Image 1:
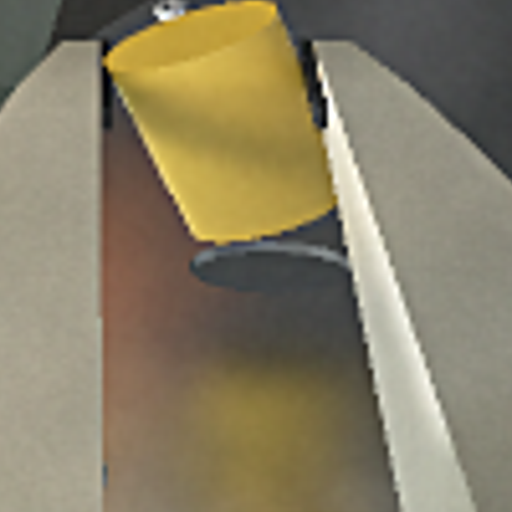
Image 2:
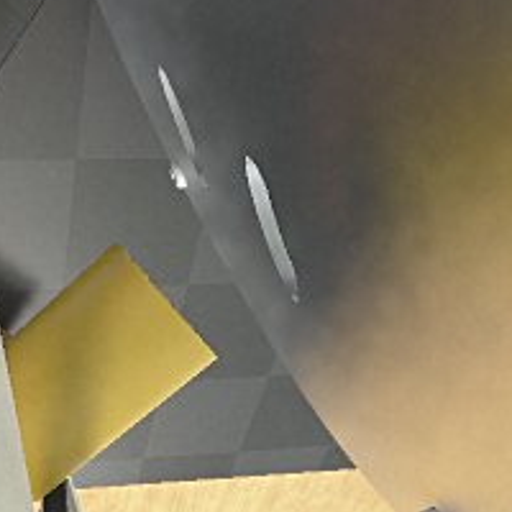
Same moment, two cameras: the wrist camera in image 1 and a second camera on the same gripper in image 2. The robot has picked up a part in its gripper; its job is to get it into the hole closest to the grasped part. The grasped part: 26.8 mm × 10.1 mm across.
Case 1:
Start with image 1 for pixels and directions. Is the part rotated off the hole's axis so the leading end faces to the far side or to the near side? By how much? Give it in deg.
5° to the far side
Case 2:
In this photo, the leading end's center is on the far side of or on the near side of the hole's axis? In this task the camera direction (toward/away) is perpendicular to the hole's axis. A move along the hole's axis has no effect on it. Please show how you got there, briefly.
Image 1: leading end at (269, 209), hole at (269, 266)
Image 2: leading end at (169, 302), hole at (273, 234)
Let g be the gap along the axis, d the offset away from image 1's camera, and s the offset to the right in image 1
s ≈ 1.0 mm
In image 1 it looks 8.8 mm out along the axis: 0.69 g + 0.73 d = 8.8
In image 2 it looks 17.3 mm out along the axis: 0.98 g + 0.16 d - 0.09 s = 17.3
Solving: g = 18.7 mm, d = -5.6 mm
Answer: Near side
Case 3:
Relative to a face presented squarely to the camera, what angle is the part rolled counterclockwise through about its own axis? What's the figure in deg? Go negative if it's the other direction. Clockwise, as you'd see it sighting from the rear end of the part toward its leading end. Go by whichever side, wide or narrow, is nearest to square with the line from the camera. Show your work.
Across its leading end, its midline runs from (193, 230) to (347, 187)
Square to the camera, that would run from (196, 242) to (342, 175)
So it's rolled about 12° clockwise
Answer: -12
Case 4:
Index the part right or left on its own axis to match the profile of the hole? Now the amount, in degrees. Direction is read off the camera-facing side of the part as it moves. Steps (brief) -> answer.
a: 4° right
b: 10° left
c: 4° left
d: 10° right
Across its leading end, its midline runs from (193, 230) to (347, 187)
Matched to the hole, that would run from (193, 219) to (348, 198)
So it's rolled about 10° right
Answer: b
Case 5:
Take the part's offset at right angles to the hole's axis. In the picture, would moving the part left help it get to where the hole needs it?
Yes
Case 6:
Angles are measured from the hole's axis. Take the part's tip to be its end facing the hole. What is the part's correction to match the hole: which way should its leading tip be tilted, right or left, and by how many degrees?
Left, 13 degrees
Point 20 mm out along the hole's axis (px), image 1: (259, 179)
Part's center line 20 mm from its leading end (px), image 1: (231, 126)
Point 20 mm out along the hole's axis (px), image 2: (155, 296)
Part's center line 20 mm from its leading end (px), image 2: (73, 384)
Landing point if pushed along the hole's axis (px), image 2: (285, 242)
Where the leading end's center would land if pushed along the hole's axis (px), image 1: (278, 291)
